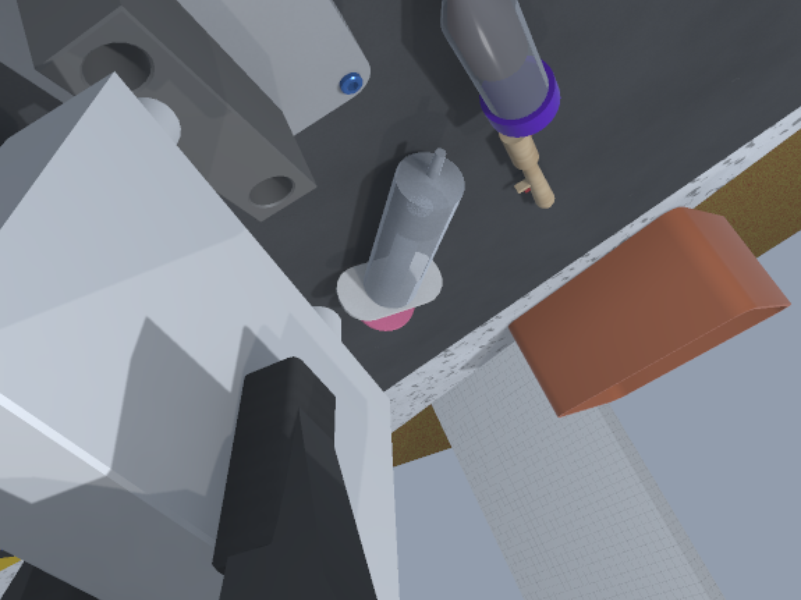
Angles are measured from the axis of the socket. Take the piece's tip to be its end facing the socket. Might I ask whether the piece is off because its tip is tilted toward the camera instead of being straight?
No

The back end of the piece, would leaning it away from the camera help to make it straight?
Yes

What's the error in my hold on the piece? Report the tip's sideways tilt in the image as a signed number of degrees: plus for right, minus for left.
20°

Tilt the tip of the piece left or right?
Left
